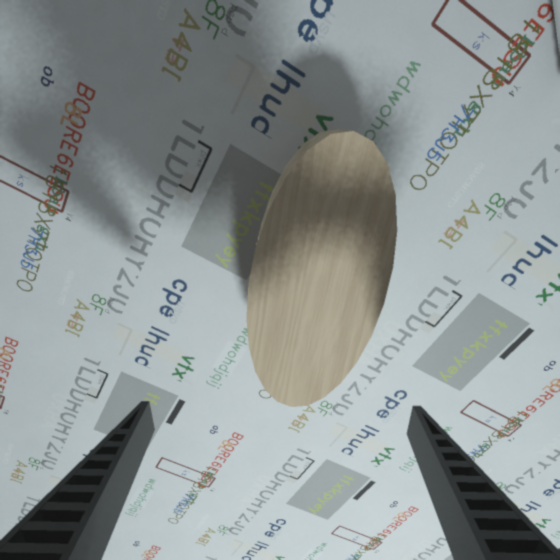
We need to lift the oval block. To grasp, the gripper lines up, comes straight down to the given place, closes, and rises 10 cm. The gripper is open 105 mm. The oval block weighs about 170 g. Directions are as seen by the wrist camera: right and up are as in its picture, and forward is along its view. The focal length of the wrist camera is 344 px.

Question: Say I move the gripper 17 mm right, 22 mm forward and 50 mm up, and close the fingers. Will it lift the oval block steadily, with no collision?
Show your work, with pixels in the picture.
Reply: Open fingertips: (206, 292) and (428, 295)
Their height above the table: 37 mm
Way in: clear.
The fingers overlap it by 5 mm from their tips.
Width at the pads: 64 mm
Once gripped, the pads press on it about 5° from head-on.
Weight: about 170 g
Center of mass: (313, 275), 3 mm horizontally from the middle of where it's gripped
The pads can hold that.
Answer: Yes.
